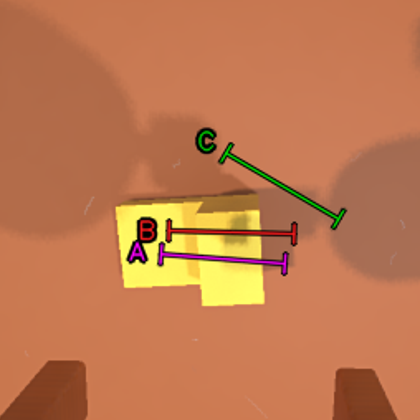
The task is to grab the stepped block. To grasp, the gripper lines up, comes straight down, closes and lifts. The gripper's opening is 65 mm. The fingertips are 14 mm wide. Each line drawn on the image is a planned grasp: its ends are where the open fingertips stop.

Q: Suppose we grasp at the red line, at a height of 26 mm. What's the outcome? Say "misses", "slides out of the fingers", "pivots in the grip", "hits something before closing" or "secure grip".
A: secure grip
